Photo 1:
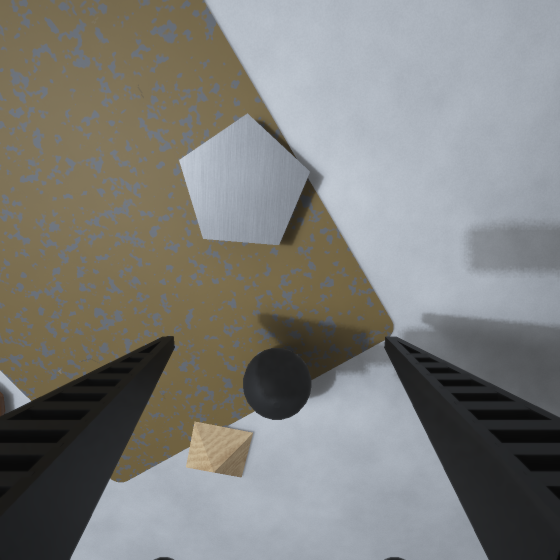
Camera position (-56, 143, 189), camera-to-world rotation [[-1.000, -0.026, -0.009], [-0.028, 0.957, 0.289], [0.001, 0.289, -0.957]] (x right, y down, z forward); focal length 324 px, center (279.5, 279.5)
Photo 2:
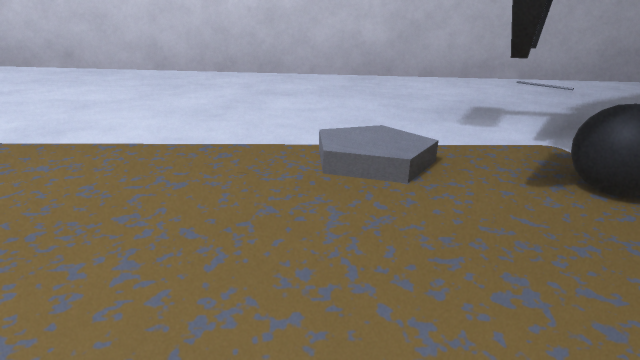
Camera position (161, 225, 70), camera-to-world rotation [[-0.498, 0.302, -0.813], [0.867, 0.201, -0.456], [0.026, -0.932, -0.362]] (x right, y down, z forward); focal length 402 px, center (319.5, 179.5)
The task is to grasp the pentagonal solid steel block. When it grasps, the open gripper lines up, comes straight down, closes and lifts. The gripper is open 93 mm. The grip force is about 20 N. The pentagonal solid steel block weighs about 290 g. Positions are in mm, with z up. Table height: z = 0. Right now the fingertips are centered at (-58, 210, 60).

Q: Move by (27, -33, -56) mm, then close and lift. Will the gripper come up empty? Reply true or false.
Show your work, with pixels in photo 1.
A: Open fingertips: (152, 243) and (314, 243)
Their height above the table: 4 mm
Way in: clear.
The fingers overlap it by 8 mm from their tips.
They meet a corner or a slope.
That's too steep for friction to hold.
Answer: true

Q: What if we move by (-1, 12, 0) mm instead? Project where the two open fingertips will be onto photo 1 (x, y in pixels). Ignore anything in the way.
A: (178, 366) and (383, 366)

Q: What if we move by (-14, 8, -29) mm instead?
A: (217, 329) and (391, 329)

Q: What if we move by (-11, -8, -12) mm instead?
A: (205, 315) and (402, 315)

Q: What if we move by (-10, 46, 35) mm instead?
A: (180, 495) and (425, 495)

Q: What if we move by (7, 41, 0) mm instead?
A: (164, 419) and (359, 419)

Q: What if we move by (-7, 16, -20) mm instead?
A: (202, 351) and (383, 351)
